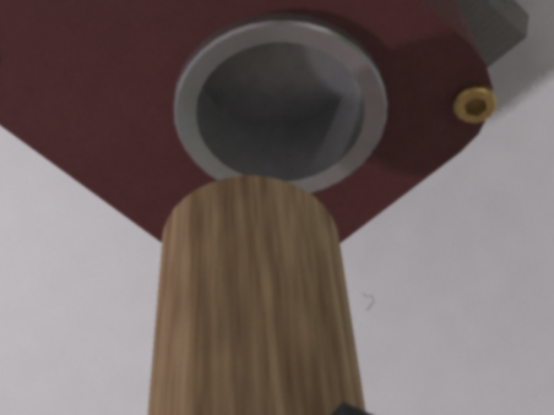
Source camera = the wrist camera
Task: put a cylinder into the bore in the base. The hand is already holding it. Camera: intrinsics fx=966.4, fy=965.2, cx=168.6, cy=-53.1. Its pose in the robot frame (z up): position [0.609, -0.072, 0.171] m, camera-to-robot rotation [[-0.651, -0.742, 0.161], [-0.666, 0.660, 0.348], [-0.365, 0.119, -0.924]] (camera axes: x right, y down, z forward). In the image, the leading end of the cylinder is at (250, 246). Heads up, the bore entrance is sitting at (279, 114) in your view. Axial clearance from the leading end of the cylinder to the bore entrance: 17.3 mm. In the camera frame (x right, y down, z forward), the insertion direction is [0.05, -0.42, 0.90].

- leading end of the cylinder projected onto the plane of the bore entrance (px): (247, 159)
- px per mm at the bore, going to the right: 7.4
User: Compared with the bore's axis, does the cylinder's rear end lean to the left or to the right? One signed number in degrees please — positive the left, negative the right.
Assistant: 0
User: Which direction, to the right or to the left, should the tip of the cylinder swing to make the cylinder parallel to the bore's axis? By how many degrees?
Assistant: 0°
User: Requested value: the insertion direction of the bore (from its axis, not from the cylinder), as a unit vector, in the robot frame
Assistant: [0.43, 0.00, -0.90]
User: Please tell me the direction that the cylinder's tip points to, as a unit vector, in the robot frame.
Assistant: [0.43, 0.00, -0.90]
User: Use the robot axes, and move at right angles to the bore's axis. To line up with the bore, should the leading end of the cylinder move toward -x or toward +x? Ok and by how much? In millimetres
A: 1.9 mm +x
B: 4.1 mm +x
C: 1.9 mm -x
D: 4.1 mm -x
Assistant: A
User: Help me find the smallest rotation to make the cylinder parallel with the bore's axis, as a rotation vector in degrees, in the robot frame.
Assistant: [0, 0, 0]
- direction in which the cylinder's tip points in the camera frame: [0.05, -0.42, 0.90]
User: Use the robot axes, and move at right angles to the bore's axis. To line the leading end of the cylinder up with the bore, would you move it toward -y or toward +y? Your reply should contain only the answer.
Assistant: -y
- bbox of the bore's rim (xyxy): [196, 42, 364, 181]
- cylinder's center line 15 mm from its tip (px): (253, 343)
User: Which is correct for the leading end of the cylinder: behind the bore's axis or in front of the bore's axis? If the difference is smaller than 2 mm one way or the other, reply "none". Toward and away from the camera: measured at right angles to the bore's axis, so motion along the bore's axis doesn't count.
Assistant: behind
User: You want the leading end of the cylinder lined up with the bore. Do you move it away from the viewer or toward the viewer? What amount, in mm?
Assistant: 7.4 mm toward
